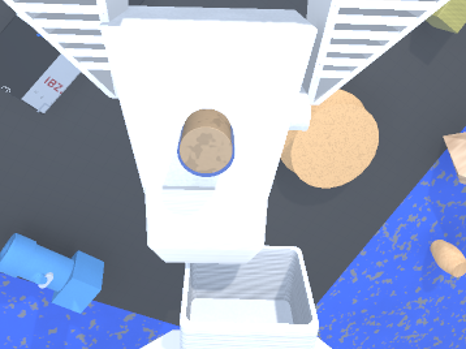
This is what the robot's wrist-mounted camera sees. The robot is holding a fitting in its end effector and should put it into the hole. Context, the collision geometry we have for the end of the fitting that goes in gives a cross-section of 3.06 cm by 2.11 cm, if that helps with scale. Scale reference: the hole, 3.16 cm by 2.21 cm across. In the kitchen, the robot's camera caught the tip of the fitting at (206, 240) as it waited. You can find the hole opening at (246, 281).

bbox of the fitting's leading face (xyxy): [162, 220, 248, 263]
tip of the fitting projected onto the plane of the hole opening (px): (206, 251)
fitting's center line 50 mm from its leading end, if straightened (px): (210, 85)
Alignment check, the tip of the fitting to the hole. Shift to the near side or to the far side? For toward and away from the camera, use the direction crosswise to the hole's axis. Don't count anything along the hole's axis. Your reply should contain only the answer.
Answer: near side
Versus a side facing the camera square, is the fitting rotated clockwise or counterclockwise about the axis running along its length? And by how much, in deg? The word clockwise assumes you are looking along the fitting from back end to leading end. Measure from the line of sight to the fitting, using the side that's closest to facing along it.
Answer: clockwise, 1°
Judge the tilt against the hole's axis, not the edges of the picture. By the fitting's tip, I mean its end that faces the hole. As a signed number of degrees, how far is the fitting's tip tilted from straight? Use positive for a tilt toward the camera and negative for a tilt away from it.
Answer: +4°
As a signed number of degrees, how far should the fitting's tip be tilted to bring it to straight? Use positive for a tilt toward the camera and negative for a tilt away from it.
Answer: -4°
